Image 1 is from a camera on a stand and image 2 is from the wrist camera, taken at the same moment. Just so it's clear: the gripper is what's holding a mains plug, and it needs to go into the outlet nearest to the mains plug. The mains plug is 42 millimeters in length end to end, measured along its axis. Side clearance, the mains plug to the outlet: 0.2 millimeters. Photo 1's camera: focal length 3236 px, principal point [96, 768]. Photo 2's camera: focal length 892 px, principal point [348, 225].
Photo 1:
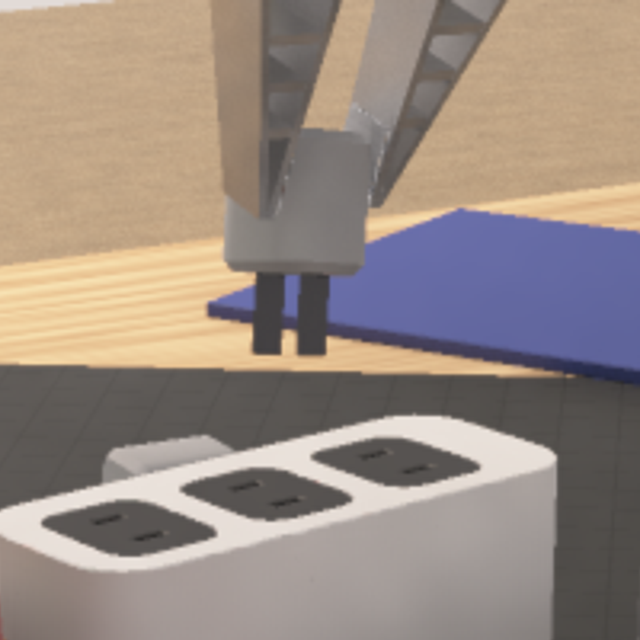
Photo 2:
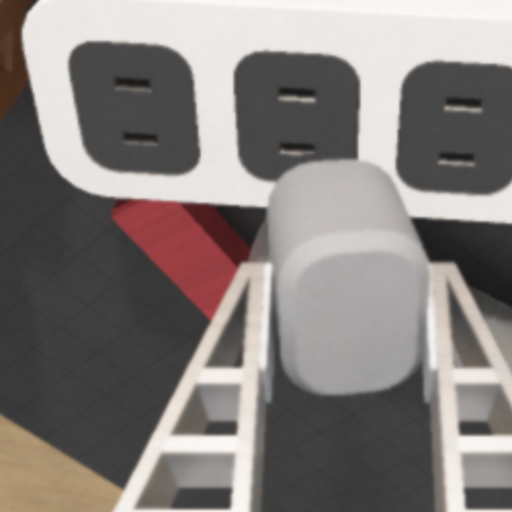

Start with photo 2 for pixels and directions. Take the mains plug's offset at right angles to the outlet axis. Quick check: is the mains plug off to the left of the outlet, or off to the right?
It's off to the right.
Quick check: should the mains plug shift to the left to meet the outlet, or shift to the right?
It should shift to the left.
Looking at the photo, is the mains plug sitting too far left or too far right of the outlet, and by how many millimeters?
Too far right, 6.8 mm
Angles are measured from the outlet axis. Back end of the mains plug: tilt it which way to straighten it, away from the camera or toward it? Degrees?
Away from the camera, 12°
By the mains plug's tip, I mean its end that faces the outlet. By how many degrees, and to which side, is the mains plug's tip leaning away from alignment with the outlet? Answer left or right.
10 degrees, left
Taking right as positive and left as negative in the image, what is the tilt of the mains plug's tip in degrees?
-10°
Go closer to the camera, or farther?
Farther.
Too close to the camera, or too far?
Too close.
